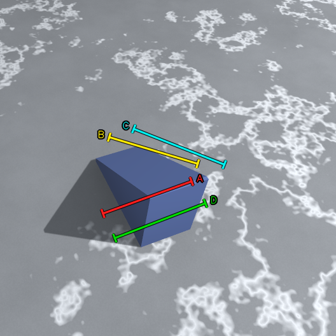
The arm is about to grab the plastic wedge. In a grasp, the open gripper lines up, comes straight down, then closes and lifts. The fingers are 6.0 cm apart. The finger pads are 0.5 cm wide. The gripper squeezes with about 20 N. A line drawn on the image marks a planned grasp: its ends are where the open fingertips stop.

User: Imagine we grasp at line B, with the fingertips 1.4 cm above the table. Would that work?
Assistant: No.
